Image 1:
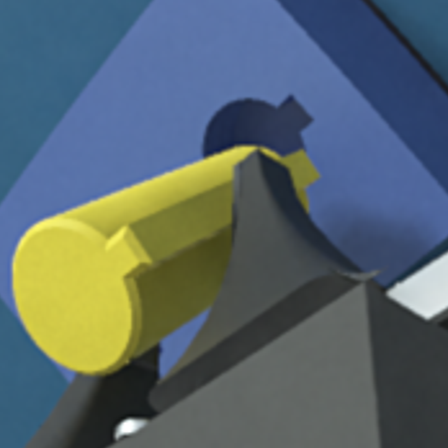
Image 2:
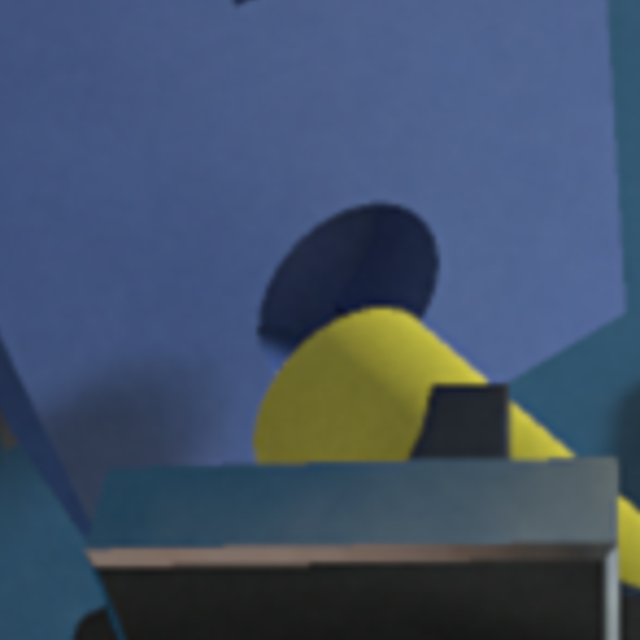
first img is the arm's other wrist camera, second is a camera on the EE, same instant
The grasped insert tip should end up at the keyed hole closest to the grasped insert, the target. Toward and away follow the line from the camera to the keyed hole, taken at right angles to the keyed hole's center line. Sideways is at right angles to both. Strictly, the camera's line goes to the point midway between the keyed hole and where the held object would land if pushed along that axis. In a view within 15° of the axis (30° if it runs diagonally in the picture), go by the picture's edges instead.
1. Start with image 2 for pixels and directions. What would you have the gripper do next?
Swing the grasped insert's back end 3° towards the camera, pivoting on its tip. Roll it 6° counterclockwise, as seen from its back end. Shift the grasped insert 0.0081 m up in the image and 0.0028 m away from the camera. Then slide it straight in.
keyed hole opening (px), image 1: (253, 156)
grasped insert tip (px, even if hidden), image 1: (256, 205)
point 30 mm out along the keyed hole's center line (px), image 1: (168, 199)
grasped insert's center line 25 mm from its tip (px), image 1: (182, 242)
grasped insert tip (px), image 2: (340, 398)
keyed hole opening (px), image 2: (351, 297)
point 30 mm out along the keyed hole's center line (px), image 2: (519, 454)
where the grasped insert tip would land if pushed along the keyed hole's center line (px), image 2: (283, 340)
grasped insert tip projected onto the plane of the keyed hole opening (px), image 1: (284, 188)
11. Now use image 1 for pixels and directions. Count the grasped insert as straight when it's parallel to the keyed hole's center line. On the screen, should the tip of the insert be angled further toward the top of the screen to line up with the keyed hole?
Yes
